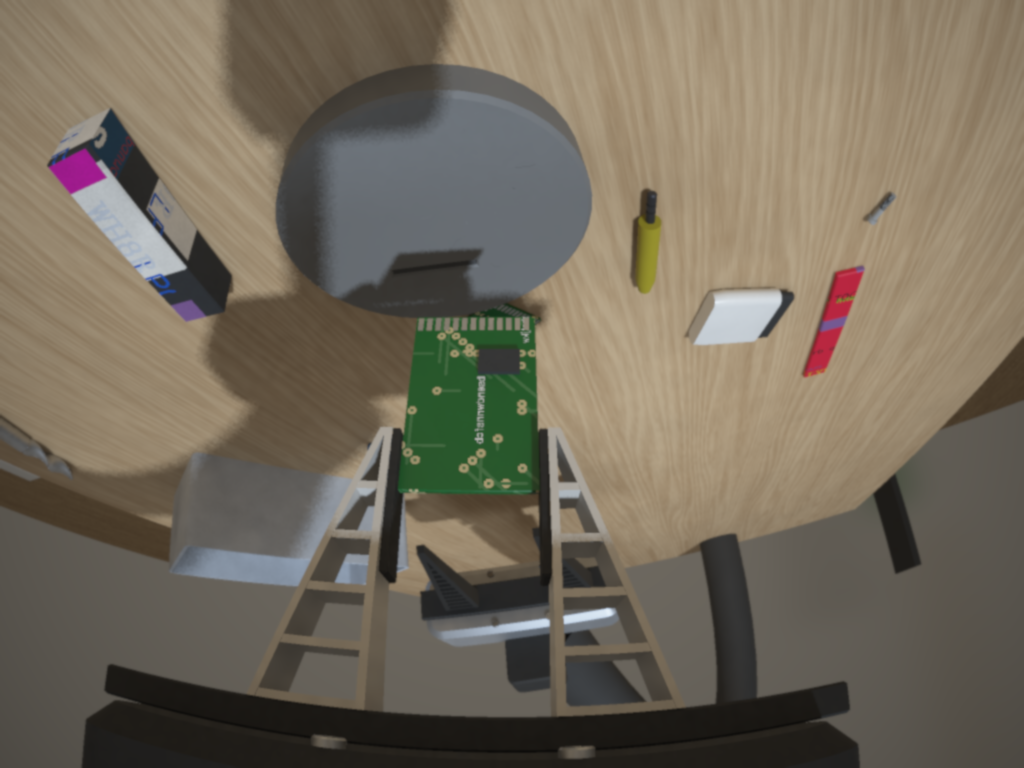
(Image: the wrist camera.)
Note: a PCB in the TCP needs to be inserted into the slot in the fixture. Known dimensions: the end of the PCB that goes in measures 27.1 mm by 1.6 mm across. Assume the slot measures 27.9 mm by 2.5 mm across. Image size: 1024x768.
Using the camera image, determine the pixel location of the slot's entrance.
(434, 268)
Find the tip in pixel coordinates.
(476, 318)
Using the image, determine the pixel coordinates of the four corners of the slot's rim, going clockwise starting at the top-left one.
(392, 271), (476, 260), (477, 265), (393, 276)
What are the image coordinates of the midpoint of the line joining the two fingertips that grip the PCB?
(470, 437)
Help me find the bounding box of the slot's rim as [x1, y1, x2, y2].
[392, 260, 477, 276]
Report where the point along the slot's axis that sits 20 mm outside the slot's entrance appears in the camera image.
(437, 317)
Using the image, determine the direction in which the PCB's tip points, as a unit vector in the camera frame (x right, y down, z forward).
[0.00, -0.83, 0.55]
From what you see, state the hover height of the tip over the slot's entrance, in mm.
46.5
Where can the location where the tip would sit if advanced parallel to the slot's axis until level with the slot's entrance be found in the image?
(462, 184)
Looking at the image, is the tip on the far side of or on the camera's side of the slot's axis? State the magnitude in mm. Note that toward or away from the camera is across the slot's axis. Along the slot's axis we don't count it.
35.5 mm to the camera's side
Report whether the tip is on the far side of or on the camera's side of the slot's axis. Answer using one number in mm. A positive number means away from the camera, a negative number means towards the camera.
-35.5
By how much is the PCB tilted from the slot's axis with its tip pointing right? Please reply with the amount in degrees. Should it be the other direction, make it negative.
+7
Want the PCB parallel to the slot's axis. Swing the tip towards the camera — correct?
Yes
